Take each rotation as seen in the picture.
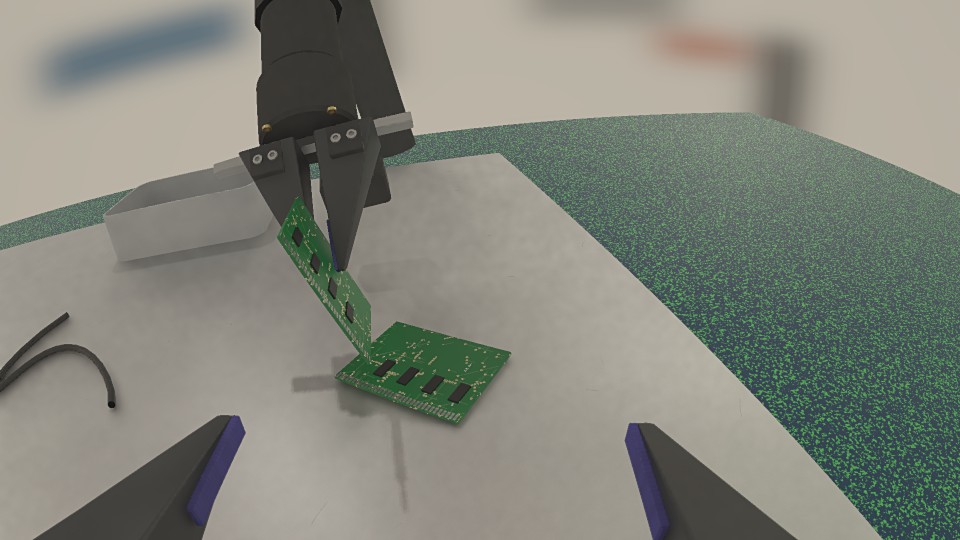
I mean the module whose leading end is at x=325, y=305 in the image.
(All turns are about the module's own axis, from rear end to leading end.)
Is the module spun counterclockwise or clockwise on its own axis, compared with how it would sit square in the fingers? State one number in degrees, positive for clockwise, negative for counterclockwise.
-16
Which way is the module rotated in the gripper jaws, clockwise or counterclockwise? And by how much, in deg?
Counterclockwise, 16°
